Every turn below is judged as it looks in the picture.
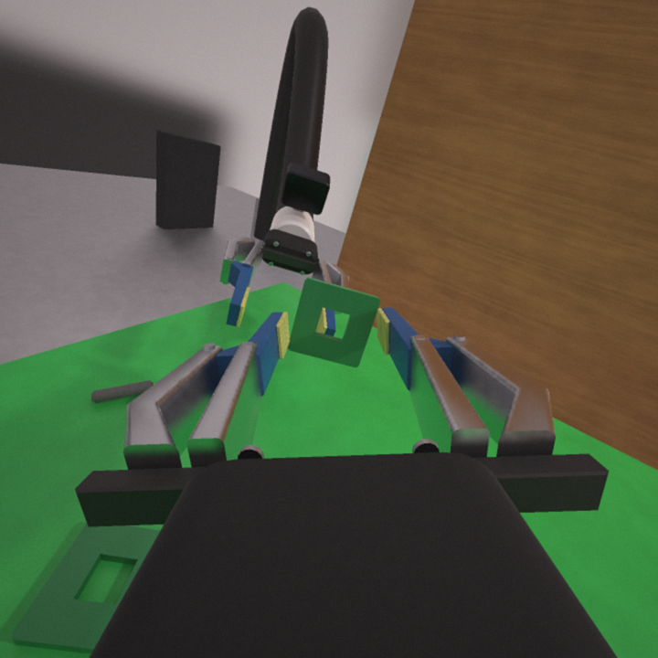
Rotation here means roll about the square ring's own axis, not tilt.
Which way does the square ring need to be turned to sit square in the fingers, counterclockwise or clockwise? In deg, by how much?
18° counterclockwise
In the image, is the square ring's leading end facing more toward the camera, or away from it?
Away
